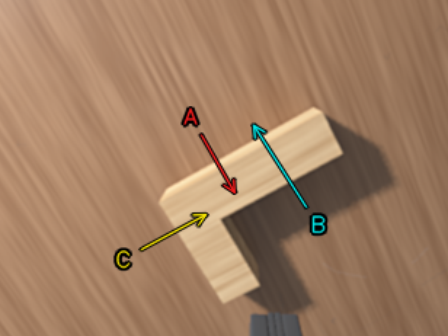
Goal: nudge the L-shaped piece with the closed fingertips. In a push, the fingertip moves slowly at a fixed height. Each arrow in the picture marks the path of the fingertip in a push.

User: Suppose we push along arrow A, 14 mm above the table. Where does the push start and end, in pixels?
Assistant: From [201, 135] to [234, 192]

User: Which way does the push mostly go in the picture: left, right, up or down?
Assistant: down

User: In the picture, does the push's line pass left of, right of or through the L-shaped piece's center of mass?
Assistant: Through it

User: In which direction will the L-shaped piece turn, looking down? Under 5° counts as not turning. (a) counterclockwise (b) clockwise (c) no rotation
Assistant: c
